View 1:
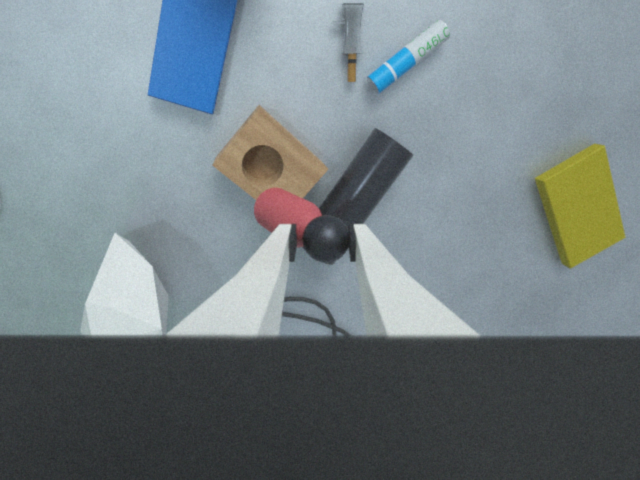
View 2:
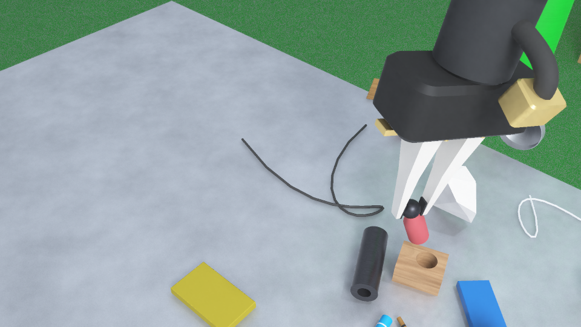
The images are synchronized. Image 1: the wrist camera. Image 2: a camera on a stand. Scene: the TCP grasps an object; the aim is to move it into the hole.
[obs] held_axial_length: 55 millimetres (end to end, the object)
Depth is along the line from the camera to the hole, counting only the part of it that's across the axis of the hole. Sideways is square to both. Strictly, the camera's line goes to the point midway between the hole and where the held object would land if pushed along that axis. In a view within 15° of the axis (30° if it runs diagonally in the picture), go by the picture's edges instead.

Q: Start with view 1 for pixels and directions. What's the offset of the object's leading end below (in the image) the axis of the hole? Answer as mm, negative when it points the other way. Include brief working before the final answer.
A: Leading end at (273, 208), hole at (262, 166)
Gap along the axis ≈ 18.6 mm
Pushed straight in, it lands at (271, 197)
Its miss has a component of 31.6 px toward the bottom of the picture
Scale that way ≈ 1.99 px/mm
Offset = 31.6 / 1.99 = 15.9 mm
Answer: 15.9
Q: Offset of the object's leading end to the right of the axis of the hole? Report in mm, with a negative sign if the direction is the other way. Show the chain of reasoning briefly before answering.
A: Leading end at (273, 208), hole at (262, 166)
Gap along the axis ≈ 18.6 mm
Pushed straight in, it lands at (271, 197)
Its miss has a component of 7.0 px to the right
Scale that way ≈ 2.04 px/mm
Offset = 7.0 / 2.04 = 3.4 mm
Answer: 3.4
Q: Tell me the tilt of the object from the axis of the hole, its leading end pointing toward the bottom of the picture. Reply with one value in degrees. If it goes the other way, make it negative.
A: 1
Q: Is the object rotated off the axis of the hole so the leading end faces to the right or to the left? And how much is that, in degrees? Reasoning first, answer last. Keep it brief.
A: Leading end at (273, 208)
50 mm back along its center line: (331, 242)
If it were straight, that would be at (281, 251)
The difference has a component of 51.4 px to the right
At about 2.82 px/mm, that's 51.4 / 2.82 = 18.2 mm
Its rear end leans asin(18.2 / 50) = 21° that way, so its leading end points to the left
Answer: left, 21°
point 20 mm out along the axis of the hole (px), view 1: (264, 175)
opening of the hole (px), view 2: (426, 259)
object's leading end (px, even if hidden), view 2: (418, 235)
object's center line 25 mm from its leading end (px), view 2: (414, 221)
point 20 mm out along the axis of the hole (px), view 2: (430, 246)
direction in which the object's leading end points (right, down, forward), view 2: [0.32, 0.61, 0.72]
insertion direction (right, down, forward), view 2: [-0.02, 0.75, 0.66]
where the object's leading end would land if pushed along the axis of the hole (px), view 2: (415, 248)
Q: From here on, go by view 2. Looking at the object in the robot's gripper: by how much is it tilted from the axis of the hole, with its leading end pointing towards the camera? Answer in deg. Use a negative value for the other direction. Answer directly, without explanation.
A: -15
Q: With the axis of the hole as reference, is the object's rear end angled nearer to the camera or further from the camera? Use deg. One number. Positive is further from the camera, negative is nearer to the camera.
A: -15
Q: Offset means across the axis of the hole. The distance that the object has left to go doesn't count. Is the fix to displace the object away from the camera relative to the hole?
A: No
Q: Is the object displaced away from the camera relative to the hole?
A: Yes
